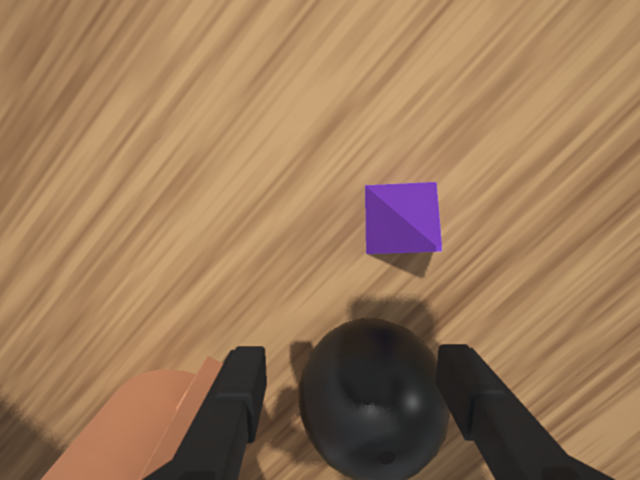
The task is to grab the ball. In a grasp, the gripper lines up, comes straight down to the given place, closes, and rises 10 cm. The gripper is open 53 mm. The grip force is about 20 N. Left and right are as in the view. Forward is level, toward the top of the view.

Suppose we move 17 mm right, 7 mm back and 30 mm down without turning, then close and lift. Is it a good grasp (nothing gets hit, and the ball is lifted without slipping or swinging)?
No.

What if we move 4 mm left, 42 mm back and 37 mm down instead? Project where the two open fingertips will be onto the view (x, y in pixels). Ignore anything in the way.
[272, 399] and [390, 398]

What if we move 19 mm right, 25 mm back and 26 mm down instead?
[324, 381] and [455, 380]
